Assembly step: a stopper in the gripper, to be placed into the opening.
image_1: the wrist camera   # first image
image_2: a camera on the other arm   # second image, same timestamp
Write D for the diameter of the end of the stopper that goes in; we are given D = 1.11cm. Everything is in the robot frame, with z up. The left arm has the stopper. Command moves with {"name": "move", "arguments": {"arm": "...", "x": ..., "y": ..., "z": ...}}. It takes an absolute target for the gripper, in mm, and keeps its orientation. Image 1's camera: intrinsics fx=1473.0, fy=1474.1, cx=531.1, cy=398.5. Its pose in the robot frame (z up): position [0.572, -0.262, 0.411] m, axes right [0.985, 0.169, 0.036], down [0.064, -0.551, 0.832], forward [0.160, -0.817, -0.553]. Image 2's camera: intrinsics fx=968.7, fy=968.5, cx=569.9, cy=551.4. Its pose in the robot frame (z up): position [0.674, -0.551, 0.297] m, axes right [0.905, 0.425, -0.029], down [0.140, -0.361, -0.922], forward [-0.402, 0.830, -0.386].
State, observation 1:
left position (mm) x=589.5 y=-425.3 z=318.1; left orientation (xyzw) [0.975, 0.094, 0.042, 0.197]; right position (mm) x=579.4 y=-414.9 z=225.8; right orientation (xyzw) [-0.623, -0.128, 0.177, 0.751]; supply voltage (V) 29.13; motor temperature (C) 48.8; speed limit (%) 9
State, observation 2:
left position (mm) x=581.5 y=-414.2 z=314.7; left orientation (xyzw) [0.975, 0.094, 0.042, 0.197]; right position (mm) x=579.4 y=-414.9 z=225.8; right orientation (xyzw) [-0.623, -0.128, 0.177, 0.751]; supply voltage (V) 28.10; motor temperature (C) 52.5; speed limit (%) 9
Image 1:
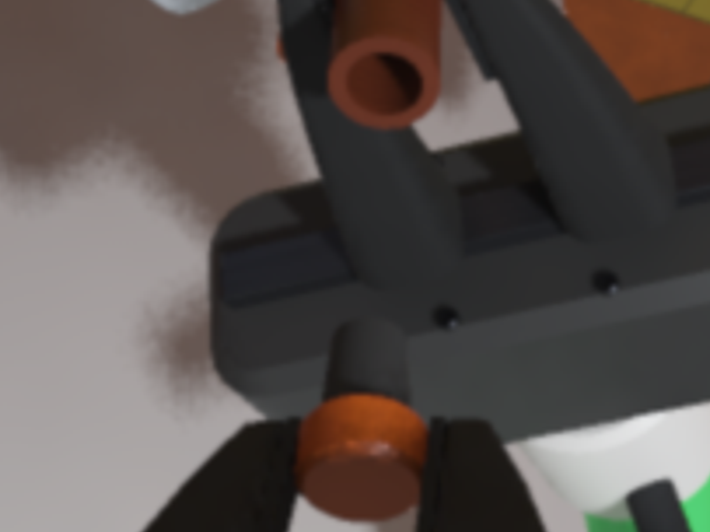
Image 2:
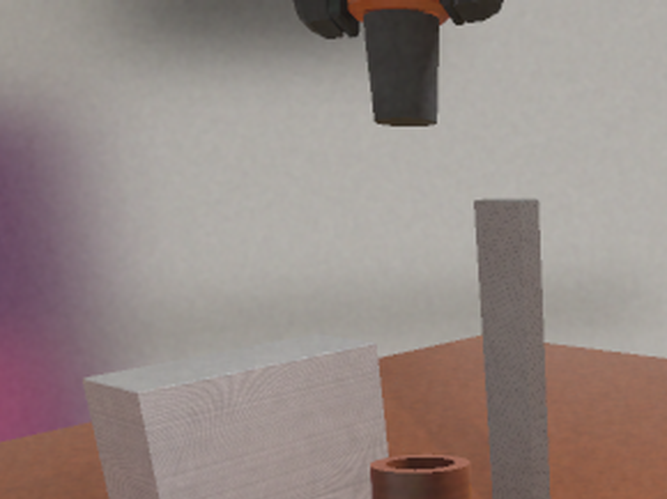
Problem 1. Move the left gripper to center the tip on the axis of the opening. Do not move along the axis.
{"name": "move", "arguments": {"arm": "left", "x": 581.5, "y": -414.2, "z": 314.7}}
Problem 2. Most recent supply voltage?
28.10 V
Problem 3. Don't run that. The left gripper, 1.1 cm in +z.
{"name": "move", "arguments": {"arm": "left", "x": 581.5, "y": -414.2, "z": 325.7}}
